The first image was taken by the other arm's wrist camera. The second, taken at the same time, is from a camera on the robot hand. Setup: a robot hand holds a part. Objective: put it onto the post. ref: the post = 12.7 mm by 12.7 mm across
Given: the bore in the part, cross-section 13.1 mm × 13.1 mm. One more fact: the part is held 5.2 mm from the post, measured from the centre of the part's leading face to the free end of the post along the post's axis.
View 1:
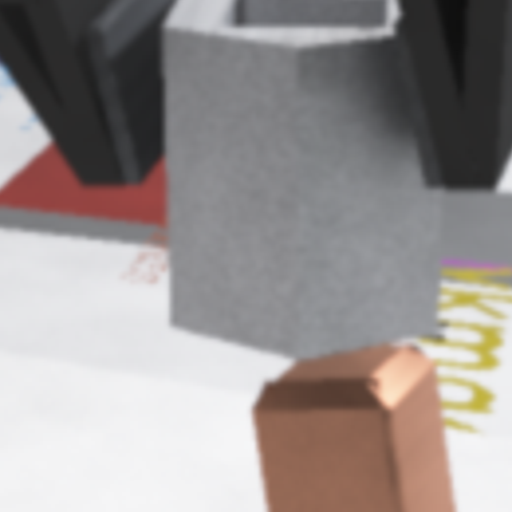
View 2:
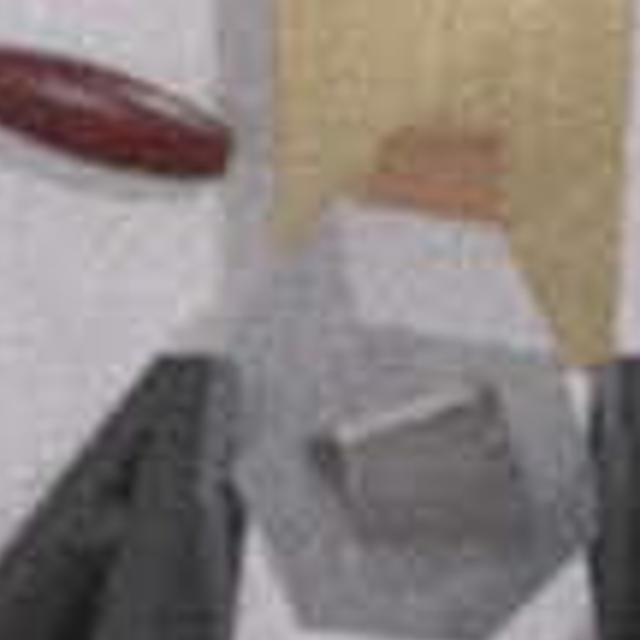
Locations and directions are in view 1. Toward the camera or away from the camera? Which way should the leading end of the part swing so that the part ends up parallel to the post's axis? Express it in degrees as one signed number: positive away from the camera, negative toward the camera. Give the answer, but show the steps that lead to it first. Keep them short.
If it were straight, the part would be seen about 75° from end-on
It's seen about 69° from end-on
Its tail end leans 75 - 69 = 6° toward the camera, so its leading end points away from the camera
So: -6

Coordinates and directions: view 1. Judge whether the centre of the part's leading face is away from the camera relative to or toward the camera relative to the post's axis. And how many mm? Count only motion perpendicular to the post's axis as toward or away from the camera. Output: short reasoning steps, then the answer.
View 1: leading end at (308, 304), post at (340, 362)
View 2: leading end at (388, 346), post at (419, 324)
Let g be the gap along the axis, d the offset away from view 1's camera, and s the offset to the right in view 1
s ≈ -2.0 mm
In view 1 it looks 5.2 mm out along the axis: 0.96 g + 0.29 d = 5.2
In view 2 it looks 2.2 mm out along the axis: 0.32 g - 0.78 d - 0.54 s = 2.2
Solving: g = 5.2 mm, d = 0.7 mm
So: away, 0.7 mm

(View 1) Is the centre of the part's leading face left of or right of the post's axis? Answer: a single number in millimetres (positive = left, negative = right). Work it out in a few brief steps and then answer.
Leading end at (308, 304), post at (340, 362)
Gap along the axis ≈ 5.2 mm
Pushed straight on, it lands at (317, 363)
Its miss has a component of 23.4 px left
Scale that way ≈ 11.78 px/mm
Offset = 23.4 / 11.78 = 2.0 mm
So: 2.0

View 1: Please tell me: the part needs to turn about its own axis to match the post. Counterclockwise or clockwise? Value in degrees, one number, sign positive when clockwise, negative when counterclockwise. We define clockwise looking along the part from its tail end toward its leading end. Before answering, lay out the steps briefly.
Across its leading end, its midline runs from (179, 301) to (439, 306)
Matched to the post, that would run from (191, 286) to (432, 322)
So it's rolled about 19° counterclockwise
So: 19
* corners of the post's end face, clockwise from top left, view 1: (260, 383), (308, 344), (419, 341), (376, 381)
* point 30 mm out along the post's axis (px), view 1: (288, 14)
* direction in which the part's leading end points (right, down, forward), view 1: [0.01, 0.97, 0.23]
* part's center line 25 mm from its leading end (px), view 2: (423, 490)
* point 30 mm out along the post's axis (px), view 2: (389, 472)
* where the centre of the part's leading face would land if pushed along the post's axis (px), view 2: (393, 325)
